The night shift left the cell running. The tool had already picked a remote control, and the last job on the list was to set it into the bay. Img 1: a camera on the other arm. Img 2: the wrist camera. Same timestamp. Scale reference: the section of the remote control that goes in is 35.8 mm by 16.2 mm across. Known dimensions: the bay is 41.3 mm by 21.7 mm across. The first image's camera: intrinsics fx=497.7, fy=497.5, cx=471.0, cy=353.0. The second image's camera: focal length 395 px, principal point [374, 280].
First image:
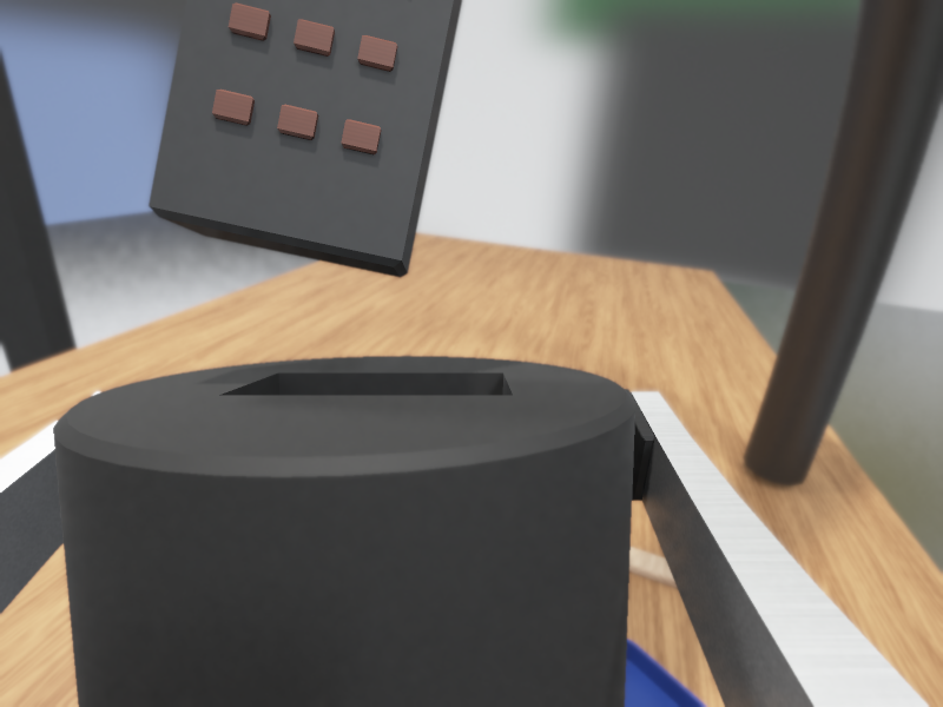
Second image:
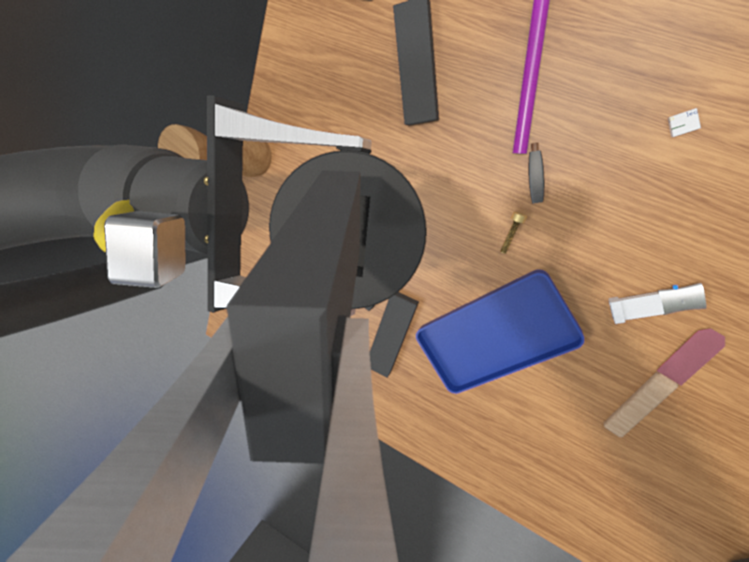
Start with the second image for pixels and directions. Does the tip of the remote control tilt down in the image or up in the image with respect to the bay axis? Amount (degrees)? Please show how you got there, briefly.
Tip at [341, 211]
50 mm back along its center line: [328, 253]
If it were straight, that would be at [317, 222]
The difference has a component of 31.5 px down in the image
At about 3.04 px/mm, that's 31.5 / 3.04 = 10.4 mm
Its rear end leans asin(10.4 / 50) = 12° that way, so its tip points up in the image
Answer: 12° up
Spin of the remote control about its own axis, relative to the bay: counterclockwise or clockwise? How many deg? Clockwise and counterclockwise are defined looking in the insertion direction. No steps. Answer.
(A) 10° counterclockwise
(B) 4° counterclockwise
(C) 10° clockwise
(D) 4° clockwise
B
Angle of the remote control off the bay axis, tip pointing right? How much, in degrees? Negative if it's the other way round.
-3
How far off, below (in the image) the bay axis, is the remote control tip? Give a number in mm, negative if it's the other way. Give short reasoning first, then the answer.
Tip at [341, 211], bay at [345, 235]
Gap along the axis ≈ 21.1 mm
Pushed straight in, it lands at [348, 208]
Its miss has a component of 27.0 px up in the image
Scale that way ≈ 2.01 px/mm
Offset = 27.0 / 2.01 = 13.4 mm
Answer: -13.4
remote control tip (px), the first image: [292, 250]
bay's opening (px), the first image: [380, 382]
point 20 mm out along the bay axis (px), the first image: [377, 257]
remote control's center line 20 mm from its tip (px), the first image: [316, 125]
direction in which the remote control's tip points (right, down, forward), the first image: [-0.20, 0.98, 0.02]
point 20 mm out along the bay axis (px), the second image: [338, 241]
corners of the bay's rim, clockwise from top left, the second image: [327, 191], [370, 196], [362, 277], [321, 272]
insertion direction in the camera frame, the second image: [0.08, -0.24, 0.97]
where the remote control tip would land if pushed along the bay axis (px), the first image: [297, 382]
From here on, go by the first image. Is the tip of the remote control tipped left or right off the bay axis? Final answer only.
left
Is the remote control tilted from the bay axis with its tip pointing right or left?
left
